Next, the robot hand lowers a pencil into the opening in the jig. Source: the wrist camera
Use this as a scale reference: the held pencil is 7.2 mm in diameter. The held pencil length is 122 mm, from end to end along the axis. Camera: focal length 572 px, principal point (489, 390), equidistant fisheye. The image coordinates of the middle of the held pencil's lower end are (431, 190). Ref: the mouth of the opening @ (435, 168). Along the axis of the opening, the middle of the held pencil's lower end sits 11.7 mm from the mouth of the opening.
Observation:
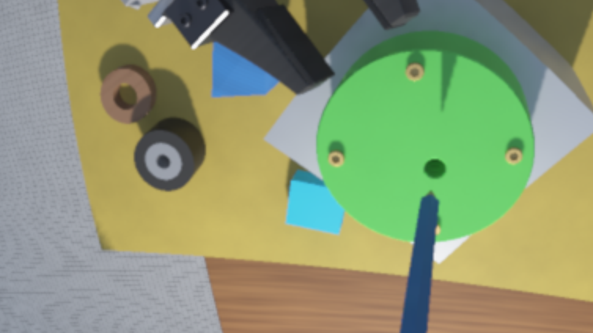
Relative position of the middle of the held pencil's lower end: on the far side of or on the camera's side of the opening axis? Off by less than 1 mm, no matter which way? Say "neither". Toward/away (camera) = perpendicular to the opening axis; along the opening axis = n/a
far side
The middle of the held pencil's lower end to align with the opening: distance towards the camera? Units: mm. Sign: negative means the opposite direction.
3.2
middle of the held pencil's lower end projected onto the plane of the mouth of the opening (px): (433, 176)
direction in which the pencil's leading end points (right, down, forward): [-0.03, -0.70, 0.72]
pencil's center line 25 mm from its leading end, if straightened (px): (426, 228)
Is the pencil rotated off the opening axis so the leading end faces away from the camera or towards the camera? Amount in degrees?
4.2° away
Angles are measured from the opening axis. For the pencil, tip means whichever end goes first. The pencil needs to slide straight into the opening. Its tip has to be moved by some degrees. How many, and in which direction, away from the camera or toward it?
4.2 degrees, toward the camera.
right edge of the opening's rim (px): (445, 169)
